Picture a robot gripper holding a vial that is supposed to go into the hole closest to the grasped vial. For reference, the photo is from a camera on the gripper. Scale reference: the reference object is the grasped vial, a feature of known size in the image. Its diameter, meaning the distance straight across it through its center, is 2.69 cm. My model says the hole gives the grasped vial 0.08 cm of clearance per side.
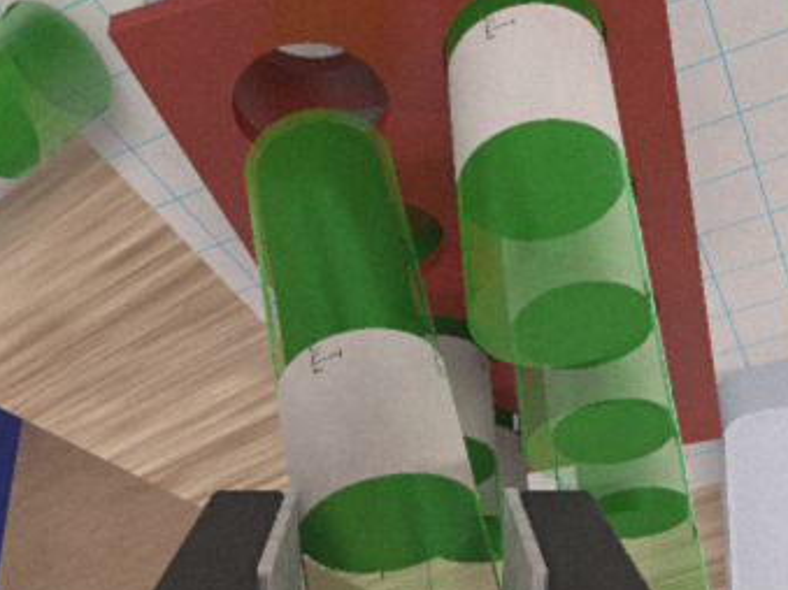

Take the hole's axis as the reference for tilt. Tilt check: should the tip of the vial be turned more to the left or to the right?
right
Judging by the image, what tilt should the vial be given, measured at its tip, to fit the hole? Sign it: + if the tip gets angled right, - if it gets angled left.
8°
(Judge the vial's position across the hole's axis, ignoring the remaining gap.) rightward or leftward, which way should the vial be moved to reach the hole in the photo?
leftward
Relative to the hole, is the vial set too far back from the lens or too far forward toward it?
Too far back from the lens, 7.3 mm.
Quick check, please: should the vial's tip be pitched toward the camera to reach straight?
Yes
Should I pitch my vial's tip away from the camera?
No.
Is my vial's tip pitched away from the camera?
Yes.
